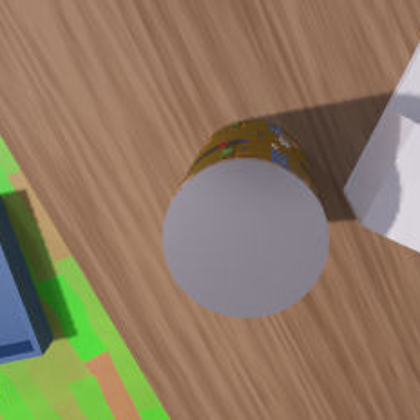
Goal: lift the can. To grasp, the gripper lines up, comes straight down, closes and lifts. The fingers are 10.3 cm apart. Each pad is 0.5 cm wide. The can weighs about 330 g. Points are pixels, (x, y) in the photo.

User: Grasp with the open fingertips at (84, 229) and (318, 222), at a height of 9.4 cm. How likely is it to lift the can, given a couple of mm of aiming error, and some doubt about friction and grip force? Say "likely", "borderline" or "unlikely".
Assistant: borderline
